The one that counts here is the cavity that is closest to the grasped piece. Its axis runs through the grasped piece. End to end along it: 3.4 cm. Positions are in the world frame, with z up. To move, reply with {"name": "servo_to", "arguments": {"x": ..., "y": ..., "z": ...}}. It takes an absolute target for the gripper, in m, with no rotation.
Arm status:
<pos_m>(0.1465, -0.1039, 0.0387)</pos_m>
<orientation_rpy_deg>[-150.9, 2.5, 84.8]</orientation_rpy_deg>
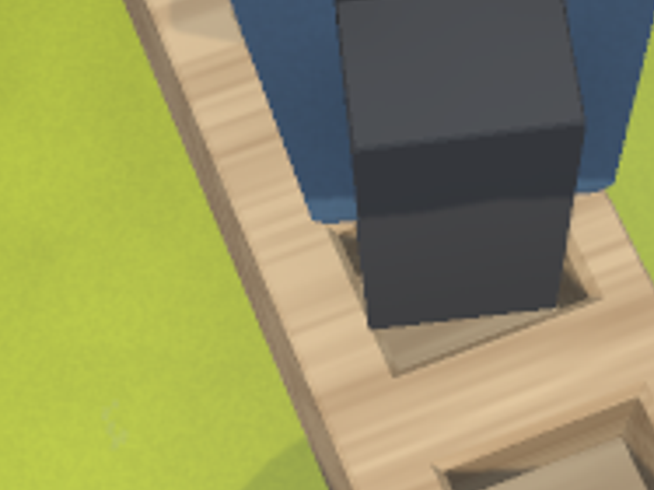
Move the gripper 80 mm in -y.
{"name": "servo_to", "arguments": {"x": 0.1465, "y": -0.1839, "z": 0.0387}}
